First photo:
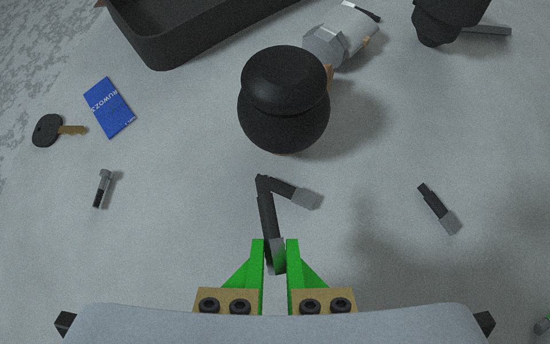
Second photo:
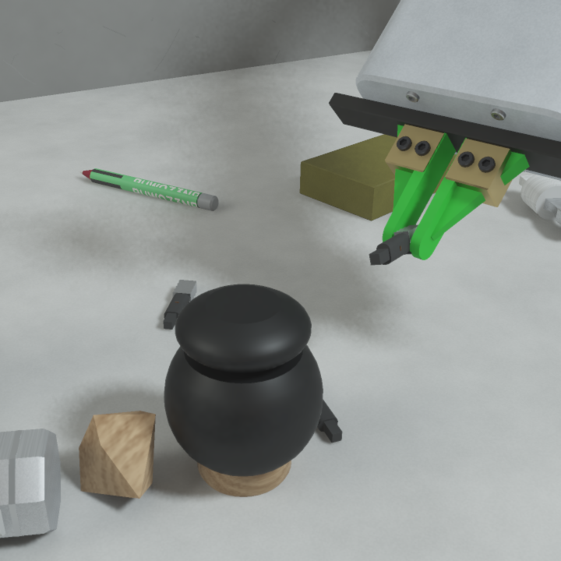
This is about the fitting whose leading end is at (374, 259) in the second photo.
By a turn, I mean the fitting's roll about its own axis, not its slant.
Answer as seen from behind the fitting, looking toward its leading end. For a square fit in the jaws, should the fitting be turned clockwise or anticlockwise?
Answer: anticlockwise
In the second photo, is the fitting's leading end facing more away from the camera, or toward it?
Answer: toward
